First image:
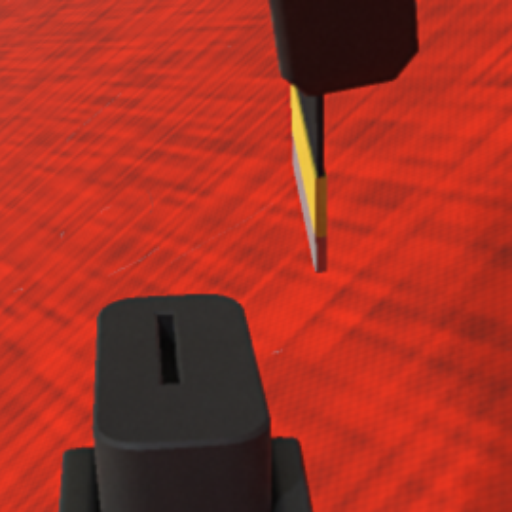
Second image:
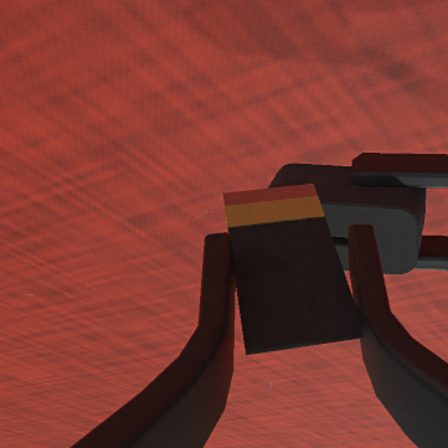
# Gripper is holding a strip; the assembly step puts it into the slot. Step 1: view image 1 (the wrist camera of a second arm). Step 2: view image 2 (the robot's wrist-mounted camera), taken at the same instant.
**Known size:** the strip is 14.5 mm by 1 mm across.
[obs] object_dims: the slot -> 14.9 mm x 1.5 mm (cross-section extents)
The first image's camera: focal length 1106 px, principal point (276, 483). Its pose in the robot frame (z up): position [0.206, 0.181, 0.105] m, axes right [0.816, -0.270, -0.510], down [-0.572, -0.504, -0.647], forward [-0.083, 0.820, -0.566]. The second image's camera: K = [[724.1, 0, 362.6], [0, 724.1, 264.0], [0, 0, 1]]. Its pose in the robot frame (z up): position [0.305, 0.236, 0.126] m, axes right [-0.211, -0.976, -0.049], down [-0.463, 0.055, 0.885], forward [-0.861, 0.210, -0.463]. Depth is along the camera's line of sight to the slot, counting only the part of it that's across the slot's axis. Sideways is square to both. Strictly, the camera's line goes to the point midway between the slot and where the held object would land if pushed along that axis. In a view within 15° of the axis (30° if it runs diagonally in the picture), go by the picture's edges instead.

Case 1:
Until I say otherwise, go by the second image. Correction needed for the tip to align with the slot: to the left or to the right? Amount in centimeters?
right, 1.13 cm

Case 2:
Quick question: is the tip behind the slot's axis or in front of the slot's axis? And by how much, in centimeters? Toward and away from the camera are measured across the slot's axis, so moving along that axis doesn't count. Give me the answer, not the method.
in front, 0.94 cm

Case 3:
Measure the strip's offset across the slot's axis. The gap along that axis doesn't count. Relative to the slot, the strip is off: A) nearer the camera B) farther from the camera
A

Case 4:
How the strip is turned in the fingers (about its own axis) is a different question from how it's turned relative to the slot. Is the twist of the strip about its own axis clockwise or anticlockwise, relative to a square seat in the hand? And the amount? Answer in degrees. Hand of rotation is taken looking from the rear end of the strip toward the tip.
clockwise, 0.2 deg

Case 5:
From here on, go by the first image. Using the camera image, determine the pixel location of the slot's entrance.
(167, 344)

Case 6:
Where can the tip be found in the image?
(309, 217)

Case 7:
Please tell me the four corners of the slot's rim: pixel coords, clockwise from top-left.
(157, 312), (172, 311), (180, 382), (162, 383)

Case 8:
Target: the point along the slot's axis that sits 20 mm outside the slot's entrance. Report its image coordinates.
(153, 111)

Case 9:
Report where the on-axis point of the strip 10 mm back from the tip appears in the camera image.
(307, 121)

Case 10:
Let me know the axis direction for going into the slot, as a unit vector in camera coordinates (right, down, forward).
[0.01, 0.85, 0.53]

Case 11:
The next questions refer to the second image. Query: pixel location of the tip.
(268, 191)

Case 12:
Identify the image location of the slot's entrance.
(319, 239)

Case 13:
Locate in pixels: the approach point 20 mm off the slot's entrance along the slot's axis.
(293, 302)

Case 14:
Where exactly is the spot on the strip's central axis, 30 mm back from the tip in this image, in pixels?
(297, 306)

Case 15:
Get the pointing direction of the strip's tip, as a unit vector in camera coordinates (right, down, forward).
[-0.22, -0.57, 0.79]

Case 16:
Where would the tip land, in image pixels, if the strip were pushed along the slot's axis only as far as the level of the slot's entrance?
(282, 168)

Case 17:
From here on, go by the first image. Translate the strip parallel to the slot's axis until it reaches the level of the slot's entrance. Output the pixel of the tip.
(308, 310)

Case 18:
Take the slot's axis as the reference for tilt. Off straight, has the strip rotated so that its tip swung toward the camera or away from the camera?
Away from the camera

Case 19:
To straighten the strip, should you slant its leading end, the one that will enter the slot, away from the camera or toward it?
toward

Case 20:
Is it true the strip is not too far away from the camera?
No

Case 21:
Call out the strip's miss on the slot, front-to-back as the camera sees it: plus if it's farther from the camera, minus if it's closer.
+7.0 mm
